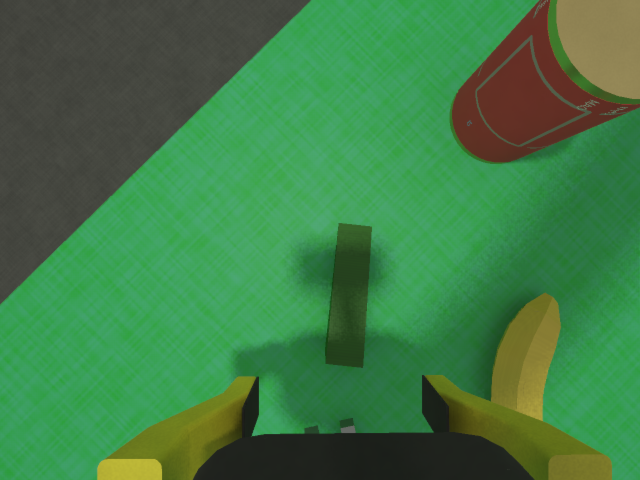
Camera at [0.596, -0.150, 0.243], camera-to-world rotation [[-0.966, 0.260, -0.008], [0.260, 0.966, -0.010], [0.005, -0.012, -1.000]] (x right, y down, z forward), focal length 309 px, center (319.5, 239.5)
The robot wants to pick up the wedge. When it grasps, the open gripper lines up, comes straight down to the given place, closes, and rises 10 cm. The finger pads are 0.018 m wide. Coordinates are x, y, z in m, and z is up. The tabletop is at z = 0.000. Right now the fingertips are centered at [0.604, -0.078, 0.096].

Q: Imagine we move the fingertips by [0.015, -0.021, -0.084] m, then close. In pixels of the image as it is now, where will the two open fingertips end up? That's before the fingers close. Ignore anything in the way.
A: [254, 317] and [357, 317]

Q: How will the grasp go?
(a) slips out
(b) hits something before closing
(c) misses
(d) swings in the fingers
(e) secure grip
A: b
